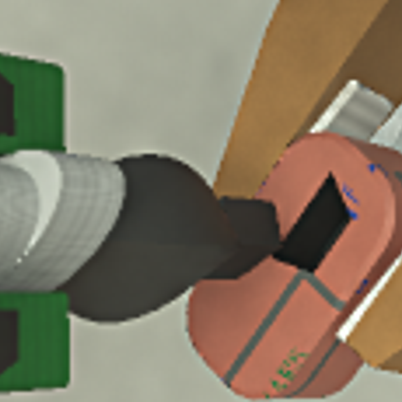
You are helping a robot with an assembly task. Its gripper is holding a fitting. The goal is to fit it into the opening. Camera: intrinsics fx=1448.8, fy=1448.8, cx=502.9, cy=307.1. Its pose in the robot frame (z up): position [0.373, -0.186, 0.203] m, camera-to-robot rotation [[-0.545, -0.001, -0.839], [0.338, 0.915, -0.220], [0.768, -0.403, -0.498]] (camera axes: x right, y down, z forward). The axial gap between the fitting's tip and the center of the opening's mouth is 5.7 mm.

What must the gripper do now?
Tilt the fitting's back end 3° toward the top of the picture and 2° to the far side, pivoting on its tip. Turn it 19° counterclockwise, as seen from its back end. Shift the fitting 3.2 mm toward the top of the picture and 5.2 mm to the near side. Then slide it straight in.
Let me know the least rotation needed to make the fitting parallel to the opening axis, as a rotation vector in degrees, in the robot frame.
[0, 1, -3]
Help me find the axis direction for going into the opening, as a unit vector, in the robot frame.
[-0.99, 0.00, -0.11]
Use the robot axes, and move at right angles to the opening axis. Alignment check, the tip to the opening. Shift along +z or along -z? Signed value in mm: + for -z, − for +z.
-6.1
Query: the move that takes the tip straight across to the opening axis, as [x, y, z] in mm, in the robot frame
[-0.6, 0.0, 6.1]
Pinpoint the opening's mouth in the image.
(316, 230)
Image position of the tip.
(257, 246)
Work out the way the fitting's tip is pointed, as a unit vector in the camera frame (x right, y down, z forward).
[0.43, -0.01, 0.90]
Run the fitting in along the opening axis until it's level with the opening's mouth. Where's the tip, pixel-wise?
(282, 249)
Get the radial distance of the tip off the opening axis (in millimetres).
6.1 mm
